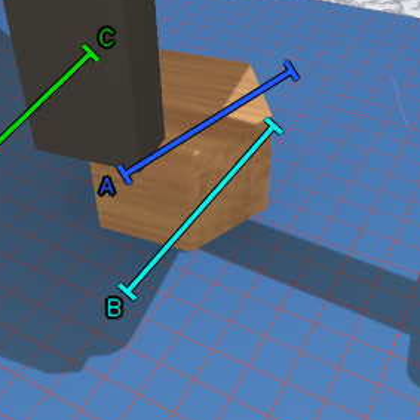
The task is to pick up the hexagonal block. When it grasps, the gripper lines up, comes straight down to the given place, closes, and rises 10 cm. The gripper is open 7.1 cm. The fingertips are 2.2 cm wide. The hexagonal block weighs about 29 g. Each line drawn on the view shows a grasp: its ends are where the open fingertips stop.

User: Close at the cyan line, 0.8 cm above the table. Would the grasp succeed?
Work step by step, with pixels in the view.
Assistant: Open fingertips: (127, 291) and (273, 126)
Way in: clear.
The fingers overlap it by 2.1 cm from their tips.
Width at the pads: 4.5 cm
Once gripped, the pads press on it head-on.
Weight: about 29 g
Center of mass: (176, 143), 1.5 cm horizontally from the middle of where it's gripped
The pads can hold that.
Answer: Yes.
